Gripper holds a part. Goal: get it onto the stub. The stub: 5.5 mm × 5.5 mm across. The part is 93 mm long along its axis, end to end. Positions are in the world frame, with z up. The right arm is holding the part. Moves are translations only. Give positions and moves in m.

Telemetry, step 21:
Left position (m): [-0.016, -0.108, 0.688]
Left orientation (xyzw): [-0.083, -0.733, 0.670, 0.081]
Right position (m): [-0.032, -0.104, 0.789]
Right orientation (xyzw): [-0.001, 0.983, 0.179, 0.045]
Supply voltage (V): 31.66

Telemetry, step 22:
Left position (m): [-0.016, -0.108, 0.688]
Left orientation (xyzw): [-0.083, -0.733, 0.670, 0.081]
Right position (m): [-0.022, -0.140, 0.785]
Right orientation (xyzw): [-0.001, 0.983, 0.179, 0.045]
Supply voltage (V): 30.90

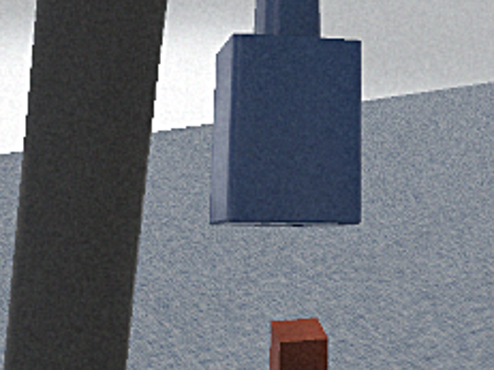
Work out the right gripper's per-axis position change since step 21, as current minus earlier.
[0.010, -0.036, -0.004]
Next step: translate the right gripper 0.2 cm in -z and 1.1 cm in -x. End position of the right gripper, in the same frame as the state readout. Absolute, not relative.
[-0.033, -0.140, 0.783]
